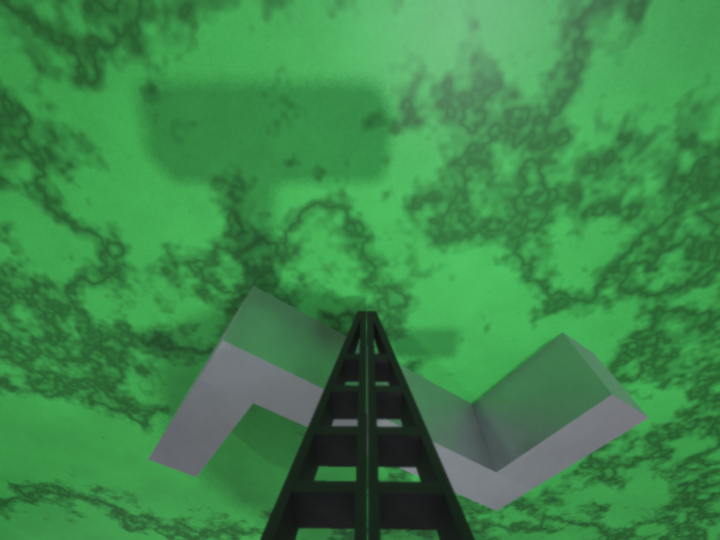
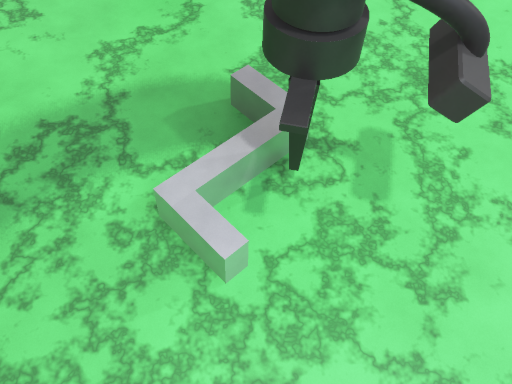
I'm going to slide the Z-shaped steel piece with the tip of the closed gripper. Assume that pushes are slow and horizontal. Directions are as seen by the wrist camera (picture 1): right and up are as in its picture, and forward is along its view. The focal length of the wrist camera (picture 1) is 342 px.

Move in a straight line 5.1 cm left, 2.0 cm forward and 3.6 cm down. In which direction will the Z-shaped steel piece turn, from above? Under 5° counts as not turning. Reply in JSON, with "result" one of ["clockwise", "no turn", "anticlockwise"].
{"result": "anticlockwise"}
